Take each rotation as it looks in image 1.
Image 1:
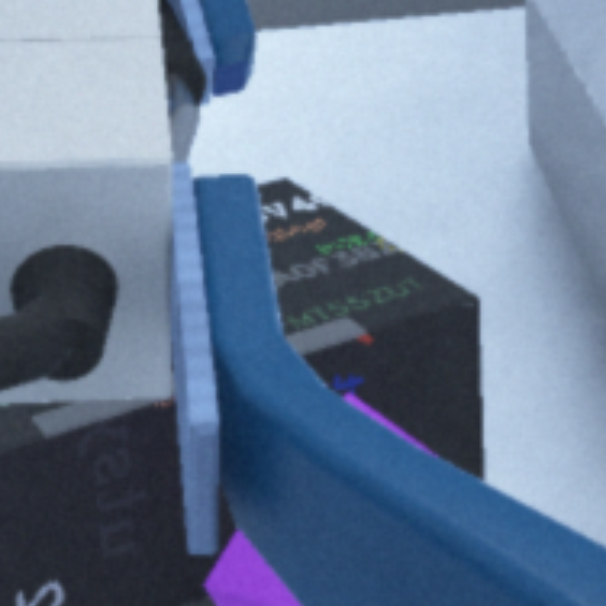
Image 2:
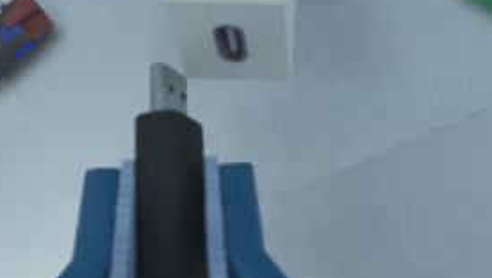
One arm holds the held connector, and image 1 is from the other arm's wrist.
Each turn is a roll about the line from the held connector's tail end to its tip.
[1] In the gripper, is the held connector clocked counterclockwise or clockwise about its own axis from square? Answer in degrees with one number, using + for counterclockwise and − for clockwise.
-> -25
